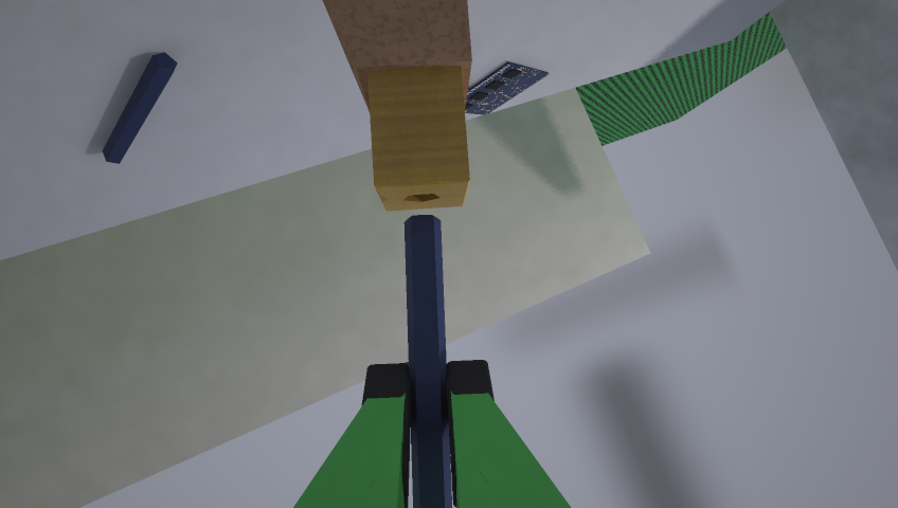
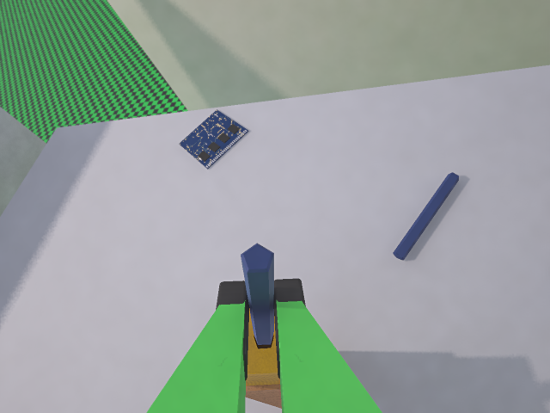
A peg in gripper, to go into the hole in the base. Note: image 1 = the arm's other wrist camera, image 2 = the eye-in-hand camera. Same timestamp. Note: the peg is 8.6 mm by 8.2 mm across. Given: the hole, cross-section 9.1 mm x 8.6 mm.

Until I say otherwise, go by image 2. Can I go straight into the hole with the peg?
Yes. It's lined up and straight, so push it straight in.
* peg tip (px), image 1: [422, 217]
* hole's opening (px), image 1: [421, 197]
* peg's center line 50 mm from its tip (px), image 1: [430, 440]
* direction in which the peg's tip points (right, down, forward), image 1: [-0.04, -0.99, 0.13]
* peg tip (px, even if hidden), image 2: [263, 335]
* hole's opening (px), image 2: [264, 339]
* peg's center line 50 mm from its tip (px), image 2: [260, 293]
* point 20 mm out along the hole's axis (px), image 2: [261, 324]
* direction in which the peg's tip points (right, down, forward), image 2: [0.00, 0.54, 0.84]
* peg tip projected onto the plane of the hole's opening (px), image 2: [264, 339]
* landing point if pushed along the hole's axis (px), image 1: [420, 197]
